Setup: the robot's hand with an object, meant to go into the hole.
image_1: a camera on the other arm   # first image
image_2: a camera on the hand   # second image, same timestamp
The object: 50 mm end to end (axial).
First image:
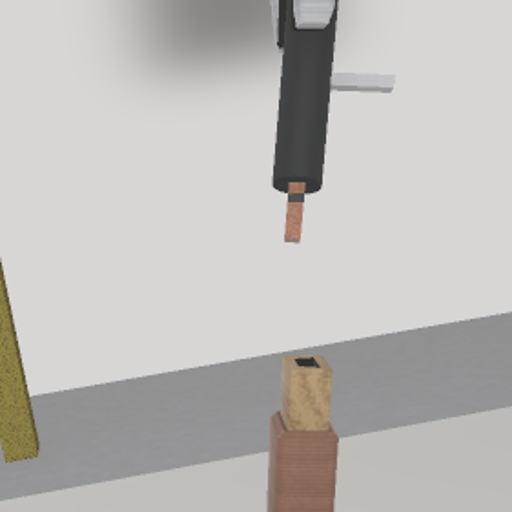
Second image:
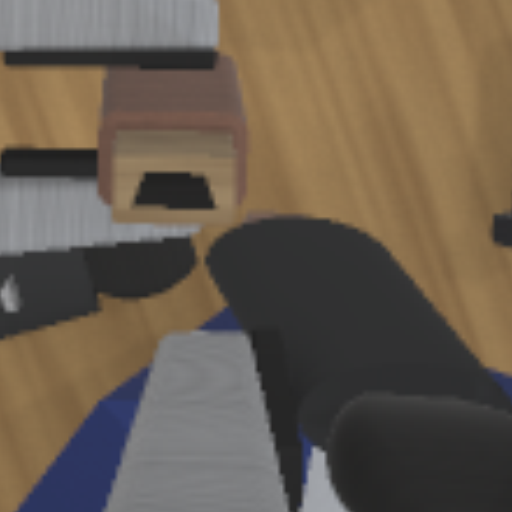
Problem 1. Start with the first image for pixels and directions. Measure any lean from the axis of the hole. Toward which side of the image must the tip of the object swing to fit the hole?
Right
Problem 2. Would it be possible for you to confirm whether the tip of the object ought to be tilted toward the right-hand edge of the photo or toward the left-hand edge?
It ought to be tilted toward the right-hand edge.
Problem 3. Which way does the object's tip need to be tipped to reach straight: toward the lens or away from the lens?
Away from the lens, by 11°.
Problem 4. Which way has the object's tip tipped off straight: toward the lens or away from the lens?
Toward the lens, by 11°.
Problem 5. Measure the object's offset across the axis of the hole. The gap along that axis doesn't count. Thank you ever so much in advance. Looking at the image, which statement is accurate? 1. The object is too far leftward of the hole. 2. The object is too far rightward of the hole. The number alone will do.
1
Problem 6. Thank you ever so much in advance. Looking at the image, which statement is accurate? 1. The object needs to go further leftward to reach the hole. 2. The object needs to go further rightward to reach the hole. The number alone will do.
2
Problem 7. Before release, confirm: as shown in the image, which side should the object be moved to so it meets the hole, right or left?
Right
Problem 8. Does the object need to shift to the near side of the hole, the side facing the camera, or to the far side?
near
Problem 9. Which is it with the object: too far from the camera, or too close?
Too far from the camera, 7 mm.
